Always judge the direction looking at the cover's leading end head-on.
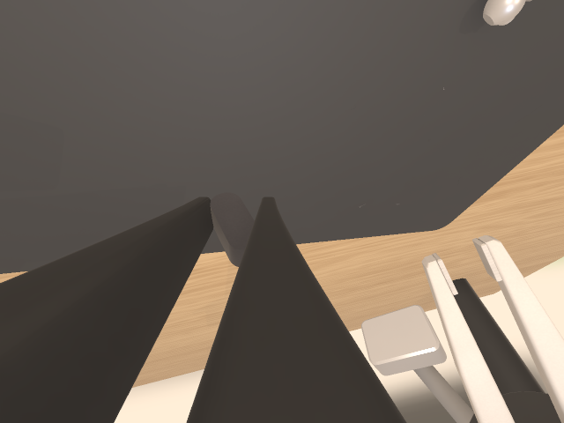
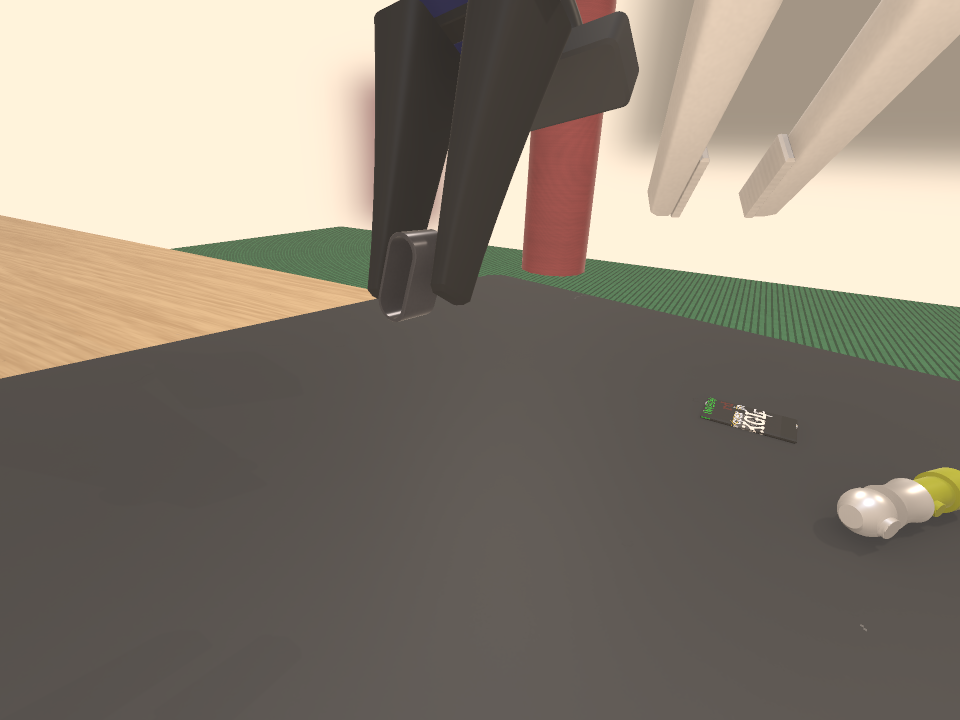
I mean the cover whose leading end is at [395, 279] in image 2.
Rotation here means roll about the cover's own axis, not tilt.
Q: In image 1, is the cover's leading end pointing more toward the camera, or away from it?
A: Away

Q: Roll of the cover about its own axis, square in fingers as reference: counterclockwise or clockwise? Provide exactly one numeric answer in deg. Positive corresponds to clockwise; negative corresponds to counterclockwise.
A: 30

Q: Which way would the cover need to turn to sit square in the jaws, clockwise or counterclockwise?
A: Counterclockwise
